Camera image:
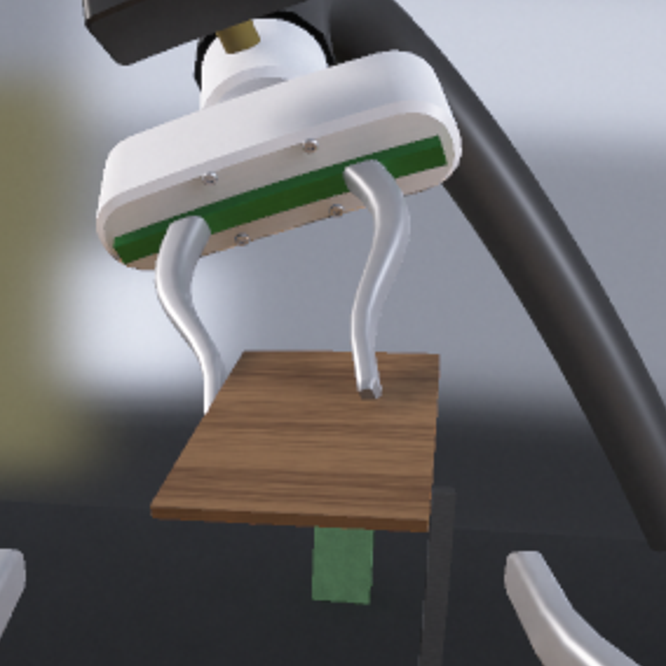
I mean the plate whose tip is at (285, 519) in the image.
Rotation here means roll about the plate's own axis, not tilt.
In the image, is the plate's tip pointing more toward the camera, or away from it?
Toward
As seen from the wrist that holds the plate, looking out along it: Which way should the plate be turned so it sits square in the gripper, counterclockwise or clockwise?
Clockwise
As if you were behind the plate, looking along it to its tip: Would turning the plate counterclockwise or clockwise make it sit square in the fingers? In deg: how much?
Clockwise, 15 degrees
